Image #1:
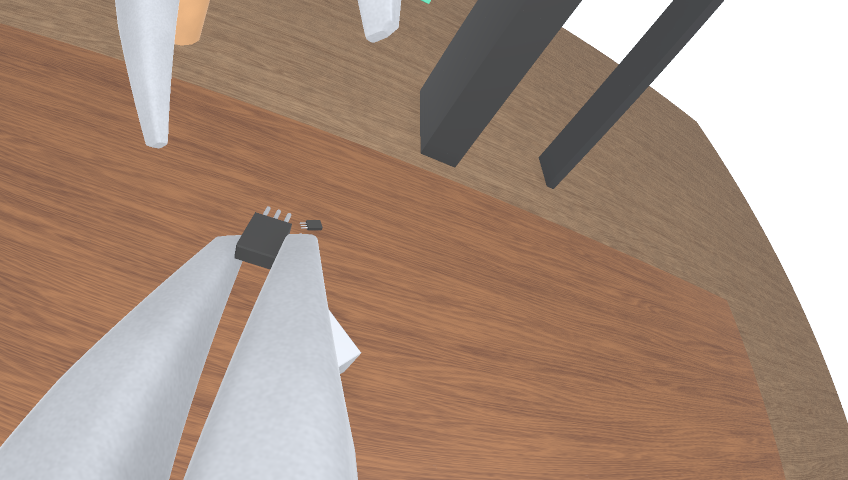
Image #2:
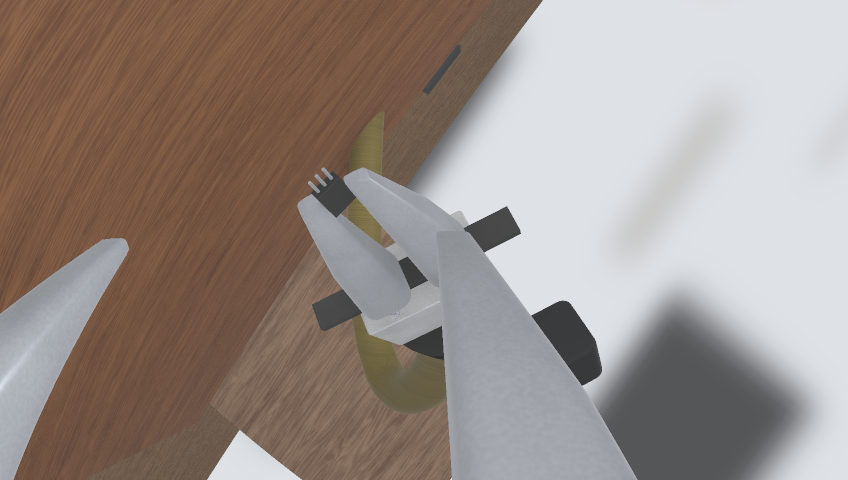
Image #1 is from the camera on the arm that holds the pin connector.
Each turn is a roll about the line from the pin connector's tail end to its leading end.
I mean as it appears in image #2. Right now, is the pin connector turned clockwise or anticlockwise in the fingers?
anticlockwise

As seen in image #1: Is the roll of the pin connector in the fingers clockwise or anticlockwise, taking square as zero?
clockwise

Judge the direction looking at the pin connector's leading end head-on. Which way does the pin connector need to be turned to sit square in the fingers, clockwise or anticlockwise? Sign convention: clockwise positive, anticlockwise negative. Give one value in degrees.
21

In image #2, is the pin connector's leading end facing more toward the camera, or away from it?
toward

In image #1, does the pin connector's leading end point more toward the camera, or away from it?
away
